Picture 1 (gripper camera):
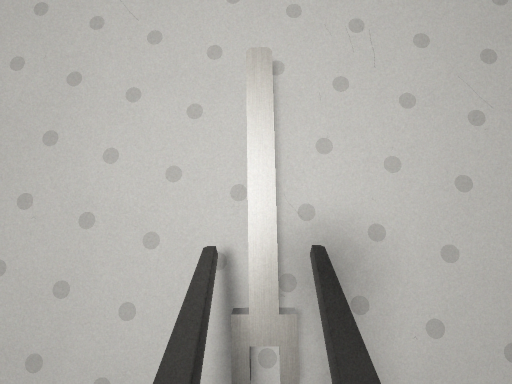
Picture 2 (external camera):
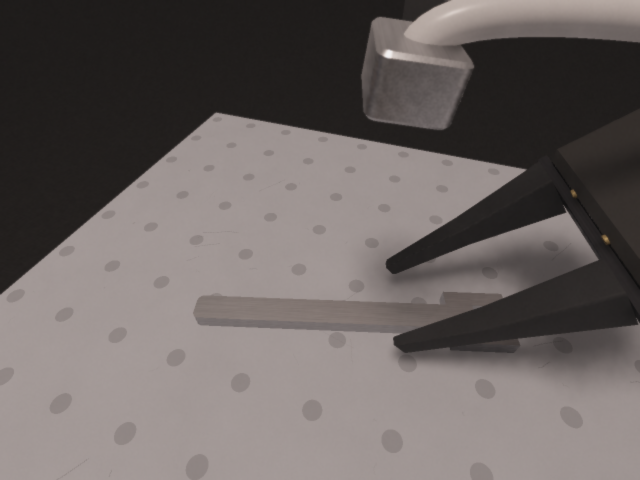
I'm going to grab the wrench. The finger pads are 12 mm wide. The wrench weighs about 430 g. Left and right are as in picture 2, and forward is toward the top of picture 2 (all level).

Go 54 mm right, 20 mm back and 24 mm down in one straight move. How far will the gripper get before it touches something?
About 35 mm
